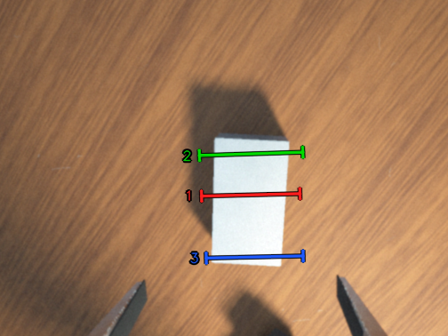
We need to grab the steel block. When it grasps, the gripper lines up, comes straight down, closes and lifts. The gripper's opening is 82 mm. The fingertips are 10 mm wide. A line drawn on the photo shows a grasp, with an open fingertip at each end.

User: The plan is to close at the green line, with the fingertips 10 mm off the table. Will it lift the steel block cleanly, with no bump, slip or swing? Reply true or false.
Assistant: false
